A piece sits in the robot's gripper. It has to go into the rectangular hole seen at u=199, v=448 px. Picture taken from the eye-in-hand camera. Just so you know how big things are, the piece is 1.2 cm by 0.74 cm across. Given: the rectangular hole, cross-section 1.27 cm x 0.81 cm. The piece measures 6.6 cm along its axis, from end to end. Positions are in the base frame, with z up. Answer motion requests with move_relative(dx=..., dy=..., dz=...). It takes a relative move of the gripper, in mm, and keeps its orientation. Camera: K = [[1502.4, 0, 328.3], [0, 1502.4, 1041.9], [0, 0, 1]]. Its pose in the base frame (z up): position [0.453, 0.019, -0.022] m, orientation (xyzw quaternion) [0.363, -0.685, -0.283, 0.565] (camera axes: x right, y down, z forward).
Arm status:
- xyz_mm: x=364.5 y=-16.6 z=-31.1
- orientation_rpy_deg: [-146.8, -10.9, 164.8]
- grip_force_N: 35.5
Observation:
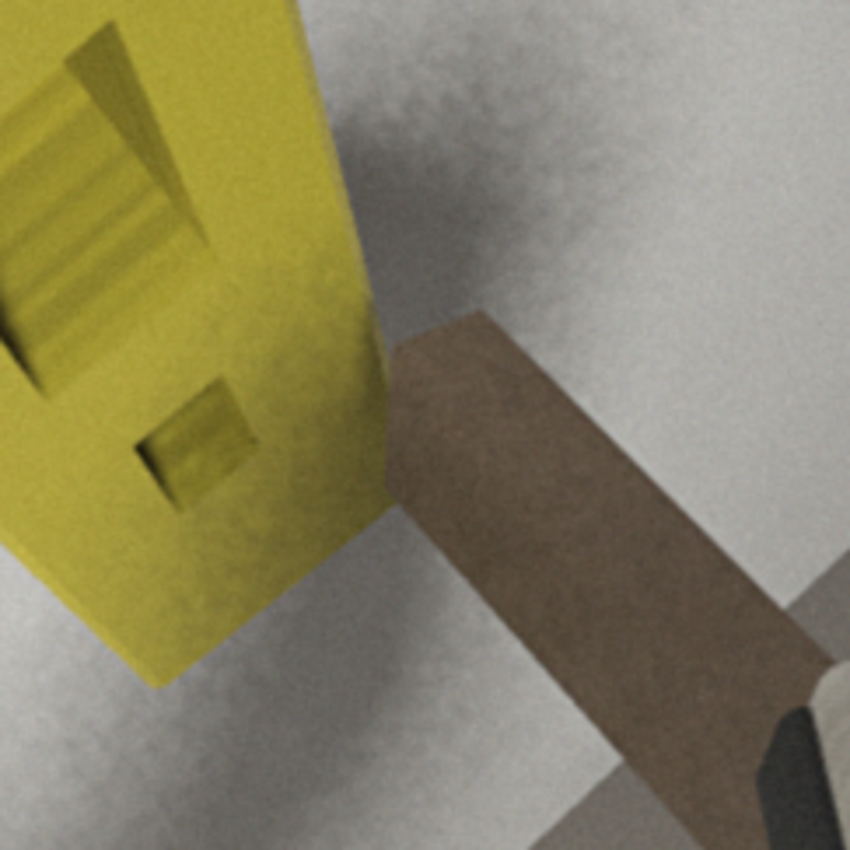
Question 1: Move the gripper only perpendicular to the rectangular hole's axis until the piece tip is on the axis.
move_relative(dx=-3.2, dy=14.6, dz=-0.1)
